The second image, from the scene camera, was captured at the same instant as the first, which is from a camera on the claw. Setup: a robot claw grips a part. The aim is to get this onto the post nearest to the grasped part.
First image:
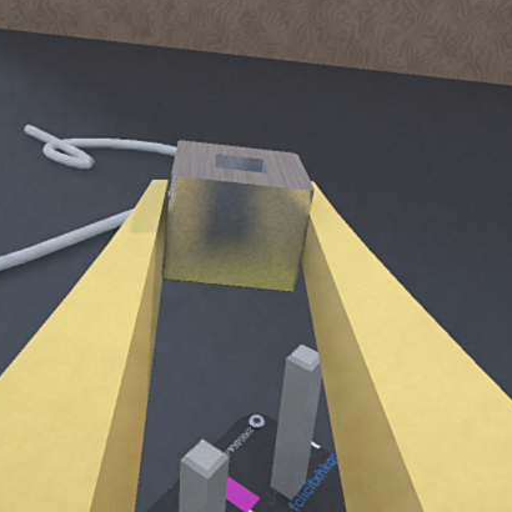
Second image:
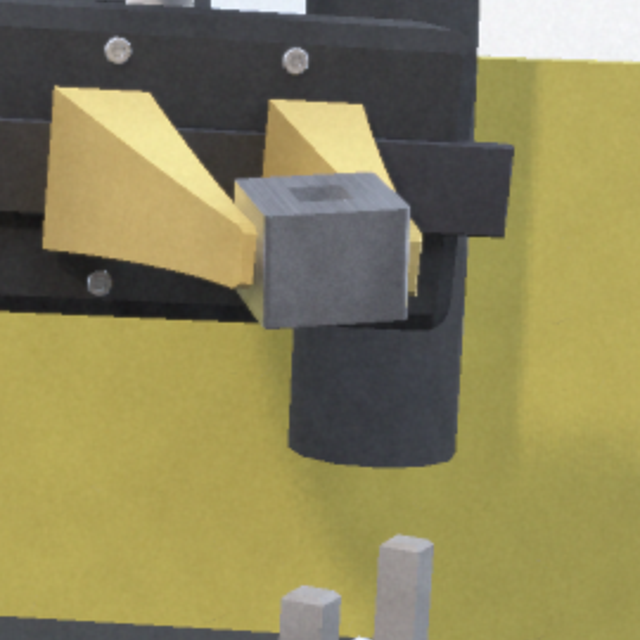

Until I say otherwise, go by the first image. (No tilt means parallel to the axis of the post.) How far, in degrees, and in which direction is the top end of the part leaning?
3.7° to the right
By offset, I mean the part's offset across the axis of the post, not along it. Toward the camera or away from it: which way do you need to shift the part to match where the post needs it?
Toward
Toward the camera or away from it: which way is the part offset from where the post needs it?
Away
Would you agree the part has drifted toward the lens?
No
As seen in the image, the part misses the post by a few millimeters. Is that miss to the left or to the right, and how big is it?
To the right, 2.0 mm
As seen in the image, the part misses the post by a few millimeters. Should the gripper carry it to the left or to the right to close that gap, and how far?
To the left, 2.0 mm
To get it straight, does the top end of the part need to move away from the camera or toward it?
Toward
